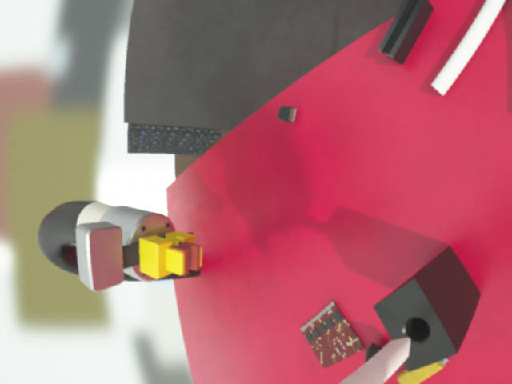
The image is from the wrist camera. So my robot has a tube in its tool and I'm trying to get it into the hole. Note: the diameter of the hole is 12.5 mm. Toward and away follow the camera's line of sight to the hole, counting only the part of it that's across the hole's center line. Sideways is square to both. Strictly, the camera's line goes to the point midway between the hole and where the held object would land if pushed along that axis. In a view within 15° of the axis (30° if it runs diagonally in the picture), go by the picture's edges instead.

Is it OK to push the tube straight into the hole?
Yes. It's lined up and straight, so push it straight in.
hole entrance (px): [416, 331]
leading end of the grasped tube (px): [407, 339]
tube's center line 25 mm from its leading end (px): [375, 371]
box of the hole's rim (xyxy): [404, 319, 428, 342]
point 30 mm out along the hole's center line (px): [381, 367]
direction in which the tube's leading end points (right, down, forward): [0.86, -0.01, 0.51]
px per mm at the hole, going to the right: 2.0
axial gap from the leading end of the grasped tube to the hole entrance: 8.0 mm
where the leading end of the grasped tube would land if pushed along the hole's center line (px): [415, 331]
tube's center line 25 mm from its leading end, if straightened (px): [375, 371]
